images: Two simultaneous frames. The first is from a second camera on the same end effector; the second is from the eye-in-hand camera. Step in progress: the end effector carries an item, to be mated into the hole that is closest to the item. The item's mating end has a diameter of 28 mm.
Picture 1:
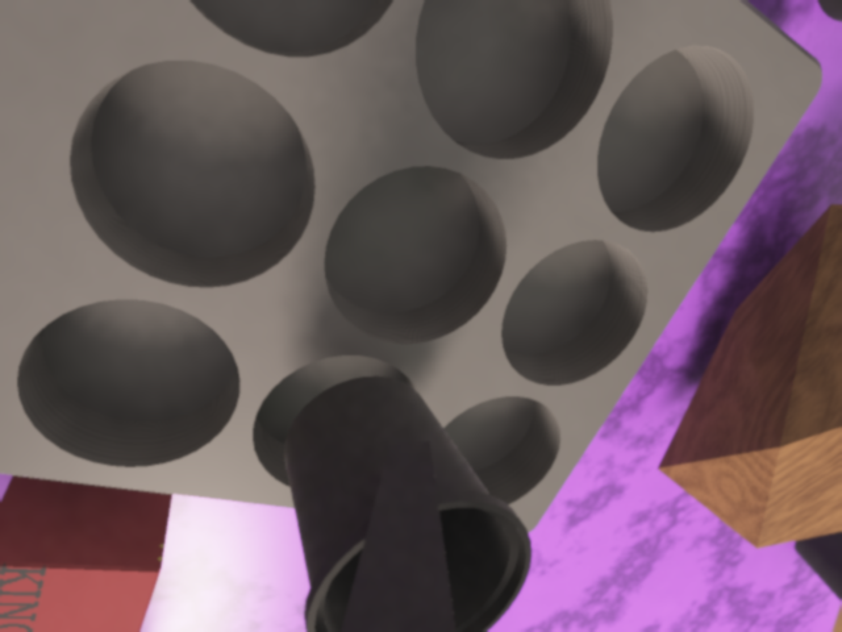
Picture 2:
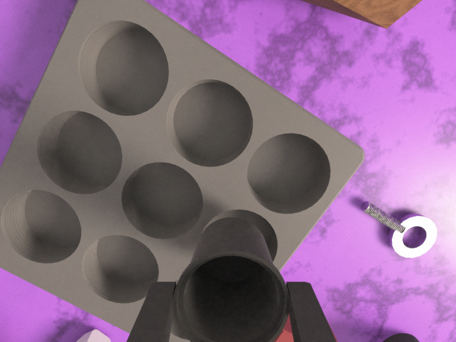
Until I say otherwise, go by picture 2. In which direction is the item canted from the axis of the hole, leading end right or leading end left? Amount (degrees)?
0 degrees
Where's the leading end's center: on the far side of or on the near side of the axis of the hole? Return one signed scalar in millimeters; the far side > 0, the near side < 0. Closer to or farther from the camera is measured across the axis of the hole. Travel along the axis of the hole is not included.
-3
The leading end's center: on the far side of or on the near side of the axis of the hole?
Near side
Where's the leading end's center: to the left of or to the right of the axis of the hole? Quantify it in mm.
3 mm left
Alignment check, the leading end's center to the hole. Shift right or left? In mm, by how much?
3 mm right
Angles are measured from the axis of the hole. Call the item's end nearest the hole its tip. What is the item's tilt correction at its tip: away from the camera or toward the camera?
The tip needs 4° toward the camera.
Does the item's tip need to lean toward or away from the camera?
It needs to lean toward the camera.
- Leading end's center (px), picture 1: (360, 441)
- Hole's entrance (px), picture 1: (341, 428)
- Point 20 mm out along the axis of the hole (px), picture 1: (359, 501)
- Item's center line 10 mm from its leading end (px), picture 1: (376, 476)
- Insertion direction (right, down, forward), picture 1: [-0.29, -0.45, 0.85]
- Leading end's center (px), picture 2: (231, 250)
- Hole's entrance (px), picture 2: (238, 246)
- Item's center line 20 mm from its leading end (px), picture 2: (231, 277)
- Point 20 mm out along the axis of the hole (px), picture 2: (240, 273)
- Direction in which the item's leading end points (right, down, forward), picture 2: [0.01, -0.15, 0.99]
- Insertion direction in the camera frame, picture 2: [0.00, -0.22, 0.97]
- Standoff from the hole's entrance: 9 mm
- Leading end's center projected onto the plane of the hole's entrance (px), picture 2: (231, 240)
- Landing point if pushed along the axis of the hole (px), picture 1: (352, 413)
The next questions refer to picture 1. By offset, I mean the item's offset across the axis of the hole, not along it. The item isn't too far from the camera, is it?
No, it isn't.
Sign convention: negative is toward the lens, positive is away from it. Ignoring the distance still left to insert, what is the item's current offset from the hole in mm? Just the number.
-3
